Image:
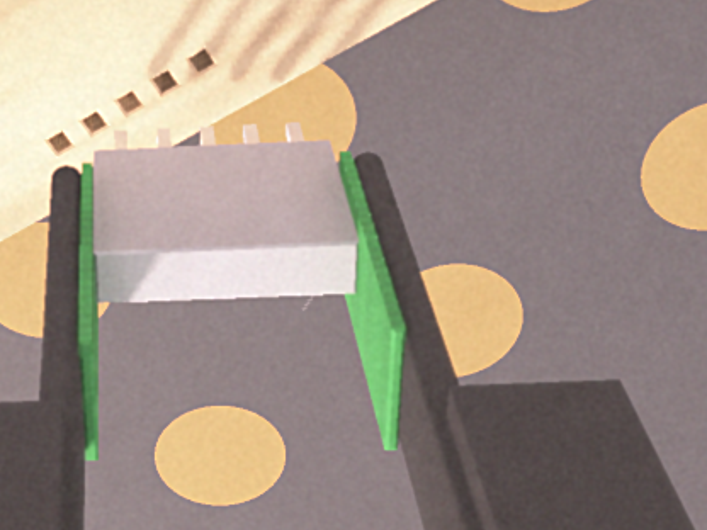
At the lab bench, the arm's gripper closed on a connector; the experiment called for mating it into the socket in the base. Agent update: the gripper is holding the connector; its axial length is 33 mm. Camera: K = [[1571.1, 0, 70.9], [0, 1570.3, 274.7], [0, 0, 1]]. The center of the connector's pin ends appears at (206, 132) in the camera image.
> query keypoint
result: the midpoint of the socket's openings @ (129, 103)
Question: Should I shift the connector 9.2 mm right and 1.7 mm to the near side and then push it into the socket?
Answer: No. That move goes the wrong way. Tilt the connector's tail end 3° left and 3° to the far side, pivoting on its leading end. Twist it 31° counterclockwise, as seen from its tail end. Shift the connector 9.2 mm left and 1.7 mm to the near side. Then slide it straight in.
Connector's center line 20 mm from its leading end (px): (217, 213)
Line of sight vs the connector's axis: 26°
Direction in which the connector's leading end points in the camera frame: [0.01, -0.51, 0.86]
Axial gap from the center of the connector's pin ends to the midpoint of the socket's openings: 3.9 mm
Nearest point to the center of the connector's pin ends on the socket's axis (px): (128, 118)
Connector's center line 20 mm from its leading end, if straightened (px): (209, 222)
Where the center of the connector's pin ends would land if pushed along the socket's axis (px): (206, 116)
